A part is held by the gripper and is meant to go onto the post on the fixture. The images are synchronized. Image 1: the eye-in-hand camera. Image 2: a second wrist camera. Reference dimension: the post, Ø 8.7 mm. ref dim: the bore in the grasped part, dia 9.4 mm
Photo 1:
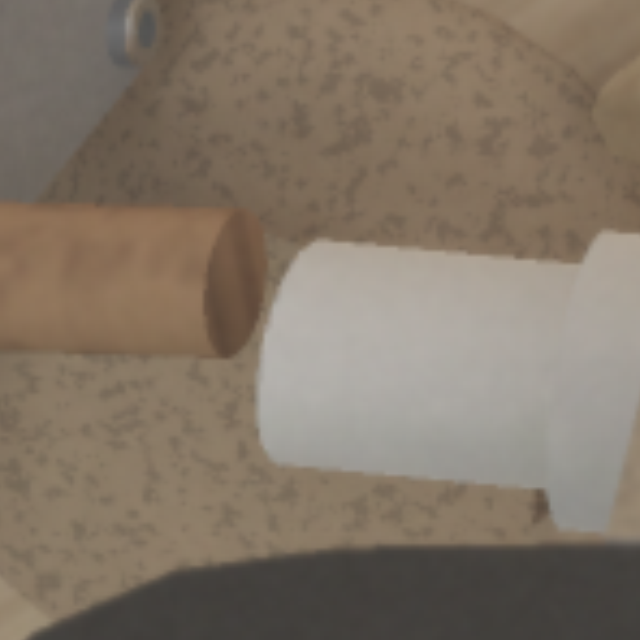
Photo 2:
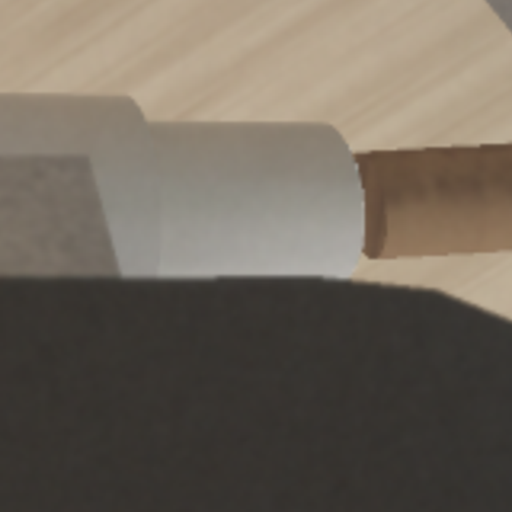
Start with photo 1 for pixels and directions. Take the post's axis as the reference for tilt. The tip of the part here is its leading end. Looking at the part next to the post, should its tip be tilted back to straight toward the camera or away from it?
Its tip should be tilted back away from the camera.
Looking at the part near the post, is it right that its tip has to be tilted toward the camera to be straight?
No
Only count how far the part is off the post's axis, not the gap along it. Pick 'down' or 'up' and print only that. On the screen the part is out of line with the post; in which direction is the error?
down
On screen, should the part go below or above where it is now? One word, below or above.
above
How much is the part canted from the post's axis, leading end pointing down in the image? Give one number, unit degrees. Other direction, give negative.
-4
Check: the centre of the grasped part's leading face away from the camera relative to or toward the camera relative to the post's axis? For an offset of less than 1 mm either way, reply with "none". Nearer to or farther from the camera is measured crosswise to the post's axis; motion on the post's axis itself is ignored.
none
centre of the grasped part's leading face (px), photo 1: (297, 350)
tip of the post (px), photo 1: (236, 283)
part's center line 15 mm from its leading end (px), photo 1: (551, 374)
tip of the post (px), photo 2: (364, 205)
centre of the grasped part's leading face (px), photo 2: (331, 202)
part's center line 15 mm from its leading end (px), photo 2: (152, 201)
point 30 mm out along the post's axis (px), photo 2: (10, 226)
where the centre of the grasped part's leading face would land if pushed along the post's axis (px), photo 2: (381, 199)
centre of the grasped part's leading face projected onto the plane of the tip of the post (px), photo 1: (227, 348)
